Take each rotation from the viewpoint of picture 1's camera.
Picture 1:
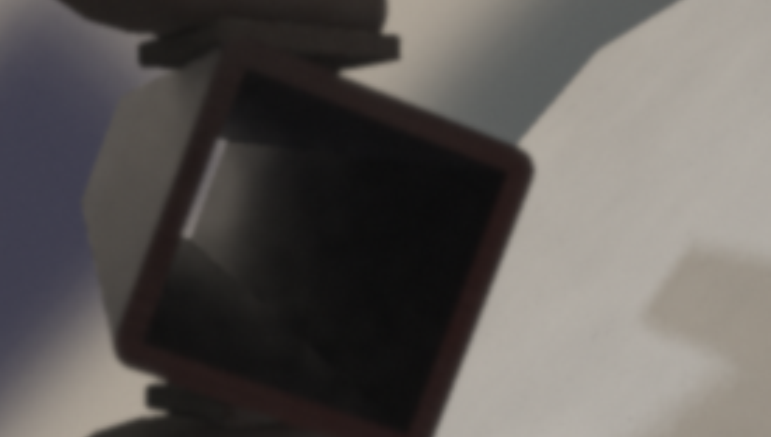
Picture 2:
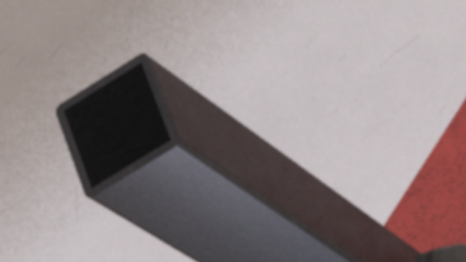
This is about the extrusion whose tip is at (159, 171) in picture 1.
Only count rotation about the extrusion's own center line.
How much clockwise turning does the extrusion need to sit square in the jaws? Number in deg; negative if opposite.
-21.3

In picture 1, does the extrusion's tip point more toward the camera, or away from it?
away

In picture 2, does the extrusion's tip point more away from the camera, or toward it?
toward
